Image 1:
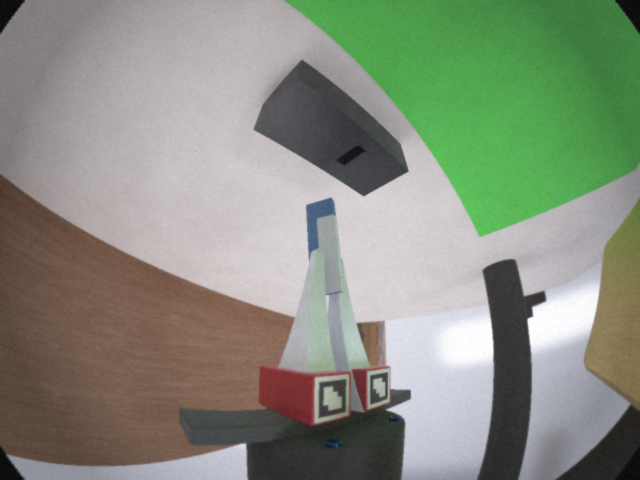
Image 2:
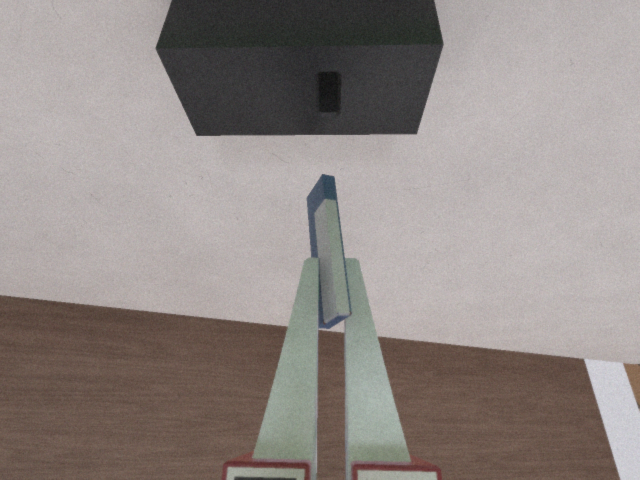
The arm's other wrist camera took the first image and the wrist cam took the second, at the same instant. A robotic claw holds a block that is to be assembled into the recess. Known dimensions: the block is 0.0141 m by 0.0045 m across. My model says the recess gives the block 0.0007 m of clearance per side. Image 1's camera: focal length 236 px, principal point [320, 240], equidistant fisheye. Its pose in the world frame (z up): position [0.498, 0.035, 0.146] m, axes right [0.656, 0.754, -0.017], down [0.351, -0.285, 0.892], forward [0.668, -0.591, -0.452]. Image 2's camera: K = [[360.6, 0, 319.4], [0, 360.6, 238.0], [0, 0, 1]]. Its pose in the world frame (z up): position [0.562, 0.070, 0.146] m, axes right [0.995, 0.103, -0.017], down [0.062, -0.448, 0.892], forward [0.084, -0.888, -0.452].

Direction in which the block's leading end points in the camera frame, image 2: [-0.08, -0.88, 0.47]
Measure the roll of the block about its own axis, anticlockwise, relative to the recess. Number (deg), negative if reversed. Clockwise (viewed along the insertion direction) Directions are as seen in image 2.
-25
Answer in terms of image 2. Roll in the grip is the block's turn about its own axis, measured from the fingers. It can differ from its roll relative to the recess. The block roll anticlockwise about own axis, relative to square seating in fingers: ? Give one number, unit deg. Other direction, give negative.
-25
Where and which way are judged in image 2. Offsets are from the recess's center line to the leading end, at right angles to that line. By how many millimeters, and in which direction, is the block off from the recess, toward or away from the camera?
20.1 mm away from the camera
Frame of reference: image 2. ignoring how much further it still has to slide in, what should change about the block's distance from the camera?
make it closer
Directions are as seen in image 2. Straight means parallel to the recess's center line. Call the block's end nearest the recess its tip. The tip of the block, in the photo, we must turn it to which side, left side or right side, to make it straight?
right
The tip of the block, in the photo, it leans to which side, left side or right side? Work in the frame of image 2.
left
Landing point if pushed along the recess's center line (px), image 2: [320, 140]
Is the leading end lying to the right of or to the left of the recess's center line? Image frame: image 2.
Left
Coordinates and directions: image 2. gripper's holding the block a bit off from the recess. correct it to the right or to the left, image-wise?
to the right
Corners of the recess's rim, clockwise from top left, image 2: [318, 74], [338, 74], [337, 114], [319, 114]
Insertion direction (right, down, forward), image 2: [0.02, -0.89, 0.45]
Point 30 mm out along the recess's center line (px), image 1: [354, 203]
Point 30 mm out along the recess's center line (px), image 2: [327, 173]
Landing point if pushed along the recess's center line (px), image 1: [320, 173]
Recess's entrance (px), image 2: [328, 95]
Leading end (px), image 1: [320, 202]
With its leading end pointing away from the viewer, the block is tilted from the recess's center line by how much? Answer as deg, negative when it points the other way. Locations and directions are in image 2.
1
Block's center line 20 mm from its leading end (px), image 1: [323, 238]
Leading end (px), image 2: [319, 186]
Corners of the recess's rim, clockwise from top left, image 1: [335, 161], [357, 146], [365, 152], [343, 167]
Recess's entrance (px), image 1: [350, 157]
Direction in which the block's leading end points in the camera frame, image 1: [-0.07, -0.91, 0.40]
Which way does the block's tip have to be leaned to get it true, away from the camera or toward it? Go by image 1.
Away
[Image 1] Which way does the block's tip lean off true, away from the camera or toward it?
Toward
